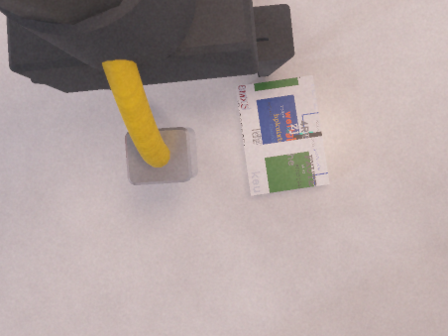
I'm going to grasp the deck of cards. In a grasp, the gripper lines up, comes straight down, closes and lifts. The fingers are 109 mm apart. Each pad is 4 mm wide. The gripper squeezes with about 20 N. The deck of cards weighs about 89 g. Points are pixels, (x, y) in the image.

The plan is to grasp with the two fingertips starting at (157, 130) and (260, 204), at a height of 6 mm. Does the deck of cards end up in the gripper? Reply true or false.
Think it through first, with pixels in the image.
Way in: clear.
The fingers overlap it by 13 mm from their tips.
They only catch its edge, so the first finger pushes it aside.
Answer: false
